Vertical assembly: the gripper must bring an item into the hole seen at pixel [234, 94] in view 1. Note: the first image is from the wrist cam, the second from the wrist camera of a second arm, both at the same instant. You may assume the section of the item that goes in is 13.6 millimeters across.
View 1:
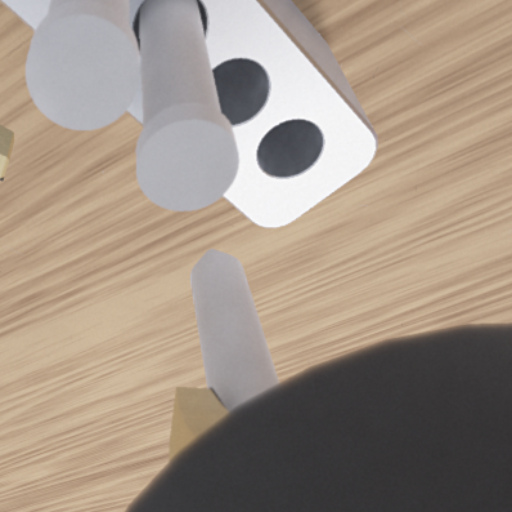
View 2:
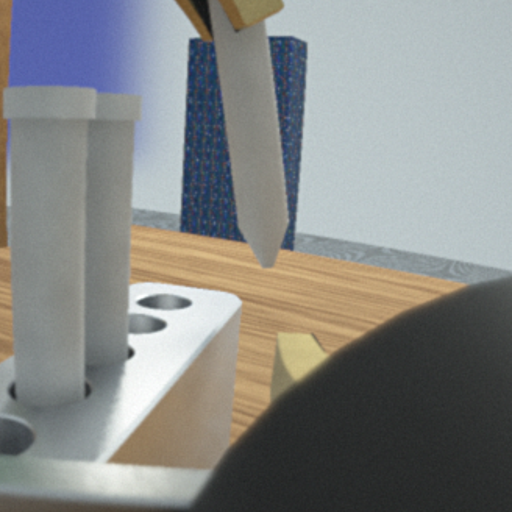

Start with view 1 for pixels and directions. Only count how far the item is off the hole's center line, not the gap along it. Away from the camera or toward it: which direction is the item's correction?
Toward the camera.
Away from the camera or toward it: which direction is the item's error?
Away from the camera.
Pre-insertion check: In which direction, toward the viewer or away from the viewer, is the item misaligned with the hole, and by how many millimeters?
Away from the viewer, 36 mm
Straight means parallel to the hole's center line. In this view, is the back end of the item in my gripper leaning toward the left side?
No
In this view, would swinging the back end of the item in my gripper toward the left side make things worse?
No
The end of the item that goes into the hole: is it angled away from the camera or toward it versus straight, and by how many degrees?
Away from the camera, 11.7°
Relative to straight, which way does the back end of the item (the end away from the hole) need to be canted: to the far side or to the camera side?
Far side
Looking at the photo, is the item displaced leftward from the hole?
Yes
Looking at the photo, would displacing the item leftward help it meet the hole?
No
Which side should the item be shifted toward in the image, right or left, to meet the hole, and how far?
Right, 13 mm
